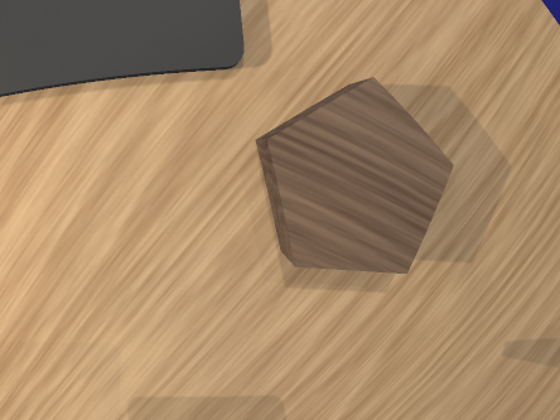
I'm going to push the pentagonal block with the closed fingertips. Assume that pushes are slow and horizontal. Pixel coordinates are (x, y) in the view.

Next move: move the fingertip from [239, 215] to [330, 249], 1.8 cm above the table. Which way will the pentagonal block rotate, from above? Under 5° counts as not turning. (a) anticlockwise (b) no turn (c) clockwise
a
